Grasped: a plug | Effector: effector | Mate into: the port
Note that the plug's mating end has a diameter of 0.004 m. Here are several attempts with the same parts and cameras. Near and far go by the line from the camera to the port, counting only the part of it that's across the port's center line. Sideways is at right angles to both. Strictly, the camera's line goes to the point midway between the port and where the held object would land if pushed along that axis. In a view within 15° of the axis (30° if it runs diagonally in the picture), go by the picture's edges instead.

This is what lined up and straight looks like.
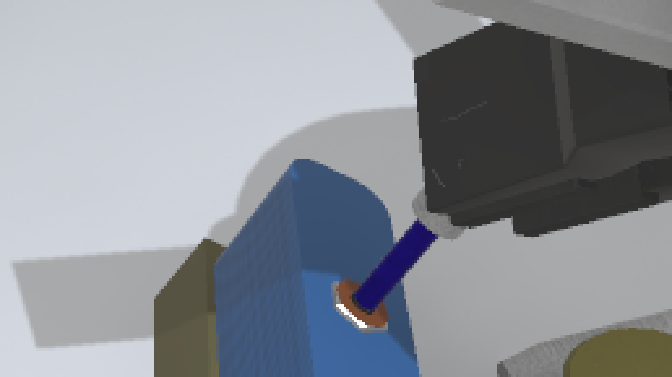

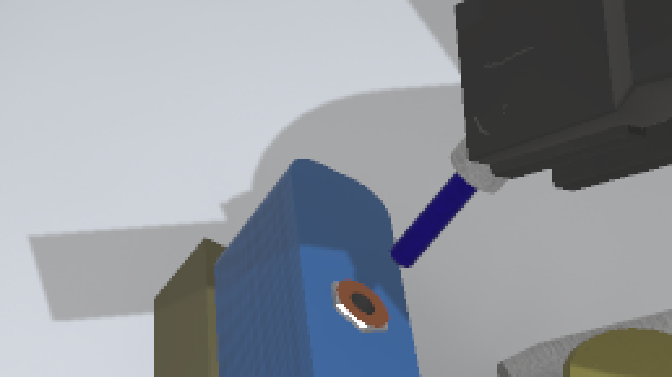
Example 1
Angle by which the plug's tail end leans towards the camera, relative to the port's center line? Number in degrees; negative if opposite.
0.0
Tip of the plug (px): [398, 260]
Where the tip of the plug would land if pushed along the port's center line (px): [362, 302]

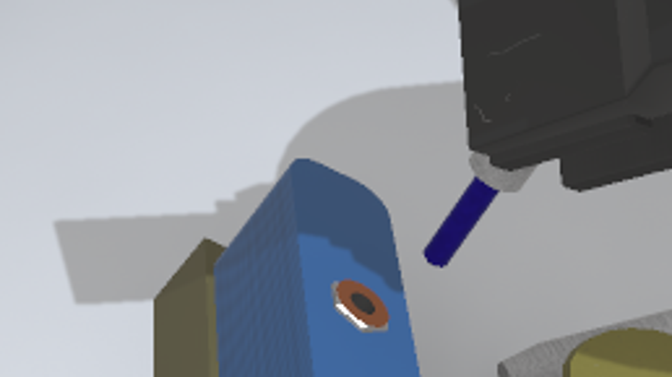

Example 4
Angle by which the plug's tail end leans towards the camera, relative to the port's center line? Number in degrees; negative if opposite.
+7.5
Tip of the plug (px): [433, 259]
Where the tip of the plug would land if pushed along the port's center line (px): [391, 308]

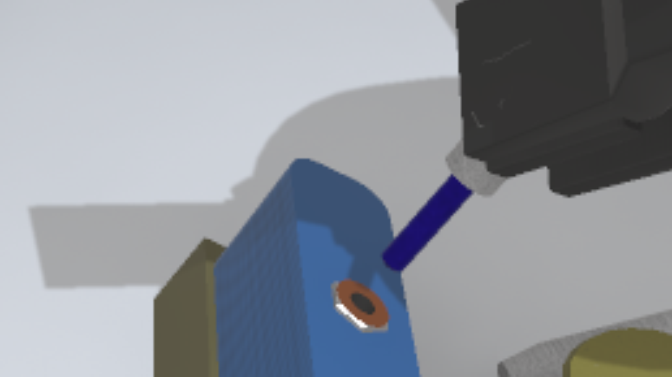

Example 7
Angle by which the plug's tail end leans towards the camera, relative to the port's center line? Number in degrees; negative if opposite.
-3.3
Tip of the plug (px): [390, 264]
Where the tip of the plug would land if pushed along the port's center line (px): [356, 304]

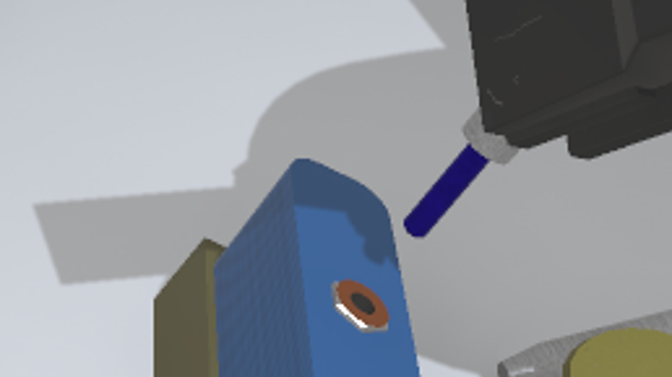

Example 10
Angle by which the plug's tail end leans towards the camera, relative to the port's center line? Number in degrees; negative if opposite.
+0.2
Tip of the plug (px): [412, 231]
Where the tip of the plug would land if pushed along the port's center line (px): [370, 280]
